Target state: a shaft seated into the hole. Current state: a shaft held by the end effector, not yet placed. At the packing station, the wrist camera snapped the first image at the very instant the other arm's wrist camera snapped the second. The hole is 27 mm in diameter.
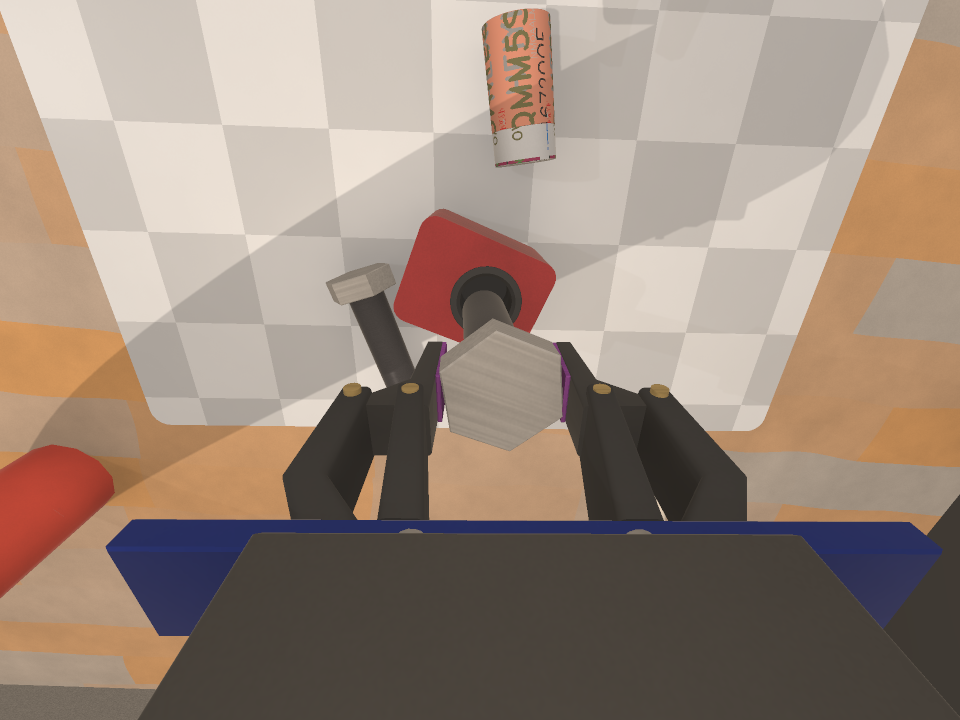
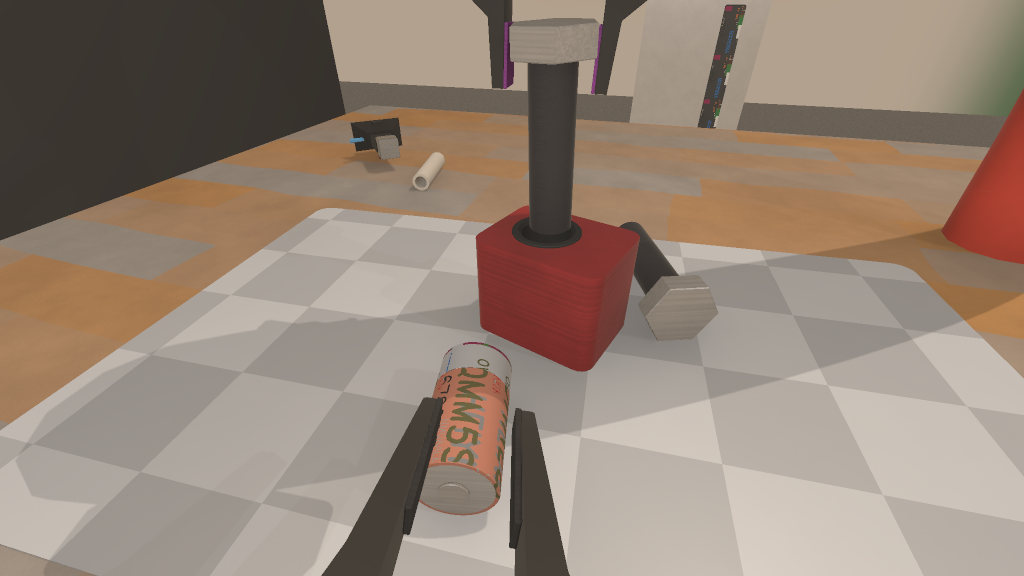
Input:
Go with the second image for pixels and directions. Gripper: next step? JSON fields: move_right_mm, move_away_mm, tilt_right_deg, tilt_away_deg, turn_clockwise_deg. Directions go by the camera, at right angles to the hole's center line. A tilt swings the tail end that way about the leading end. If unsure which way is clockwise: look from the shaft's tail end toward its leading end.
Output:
{"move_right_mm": -1.6, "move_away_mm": -4.1, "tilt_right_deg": 2, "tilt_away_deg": 2, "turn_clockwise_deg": 0}
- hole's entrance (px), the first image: (486, 303)
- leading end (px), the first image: (483, 311)
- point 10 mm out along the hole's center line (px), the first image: (486, 308)
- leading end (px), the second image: (550, 224)
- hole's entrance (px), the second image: (546, 229)
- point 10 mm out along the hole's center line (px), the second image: (547, 212)
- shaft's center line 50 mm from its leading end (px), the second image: (551, 129)
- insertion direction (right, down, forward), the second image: [0.01, 0.83, 0.56]
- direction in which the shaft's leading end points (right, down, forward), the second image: [0.04, 0.81, 0.58]
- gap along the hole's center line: 1.0 mm
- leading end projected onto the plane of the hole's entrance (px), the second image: (550, 226)
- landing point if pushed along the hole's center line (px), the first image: (483, 310)
